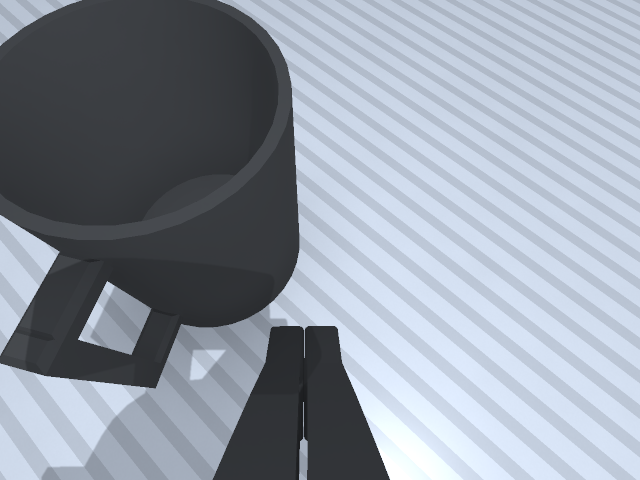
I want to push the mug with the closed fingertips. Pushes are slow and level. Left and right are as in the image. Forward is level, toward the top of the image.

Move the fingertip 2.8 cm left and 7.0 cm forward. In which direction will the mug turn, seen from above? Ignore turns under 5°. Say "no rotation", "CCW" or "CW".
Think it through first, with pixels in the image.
The push goes from (304, 351) to (226, 143).
In the image, it goes mostly up.
The center of mass is at (186, 214). Projected to the push's height, it's at (162, 176).
The push's line passes right of the center of mass.
Pushing up, right of the center of mass, turns it counterclockwise.
Answer: CCW
